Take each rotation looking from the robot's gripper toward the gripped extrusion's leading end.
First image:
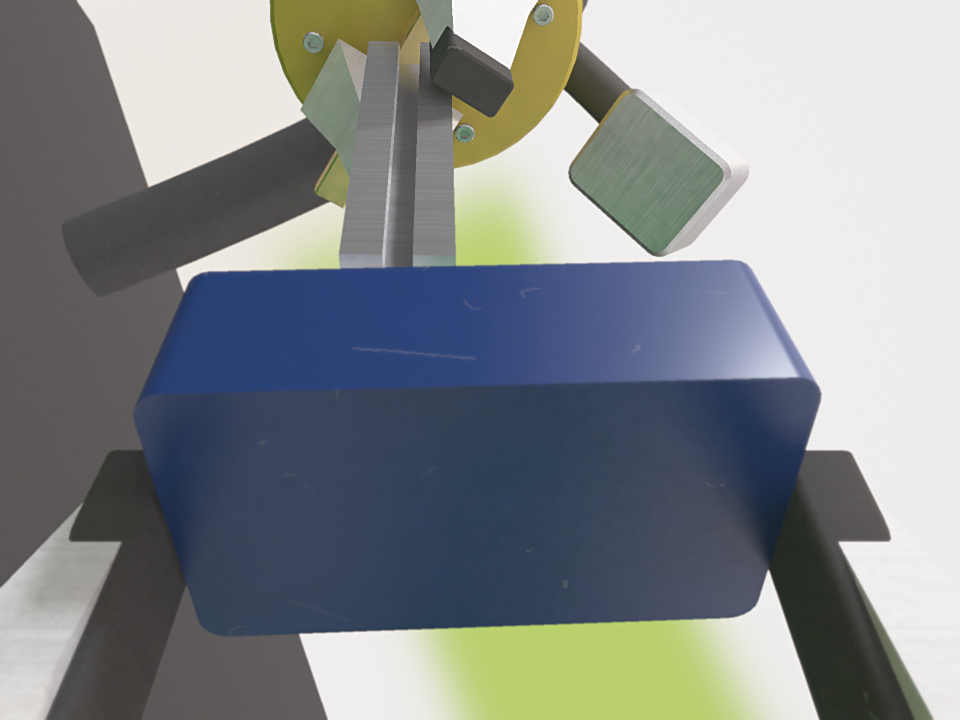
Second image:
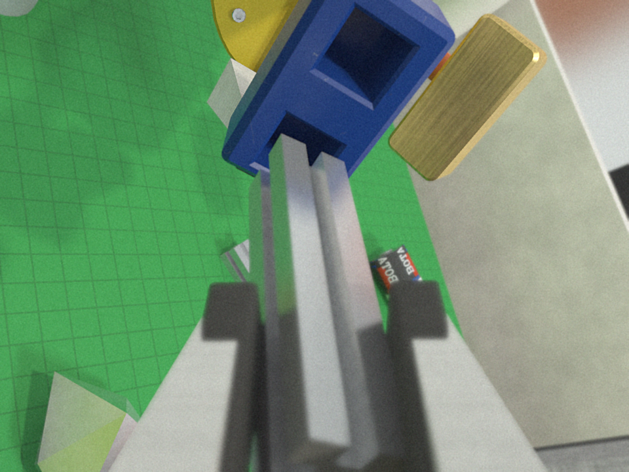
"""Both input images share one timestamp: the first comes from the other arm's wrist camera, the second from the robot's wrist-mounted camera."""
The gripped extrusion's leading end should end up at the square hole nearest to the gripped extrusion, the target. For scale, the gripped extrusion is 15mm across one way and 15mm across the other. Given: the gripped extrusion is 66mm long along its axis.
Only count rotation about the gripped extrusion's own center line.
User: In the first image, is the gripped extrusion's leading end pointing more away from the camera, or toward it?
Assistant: toward
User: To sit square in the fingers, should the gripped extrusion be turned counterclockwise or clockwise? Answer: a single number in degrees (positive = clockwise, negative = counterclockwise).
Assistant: -31
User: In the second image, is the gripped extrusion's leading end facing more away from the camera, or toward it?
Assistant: away
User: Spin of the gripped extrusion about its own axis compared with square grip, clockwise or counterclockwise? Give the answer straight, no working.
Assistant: clockwise
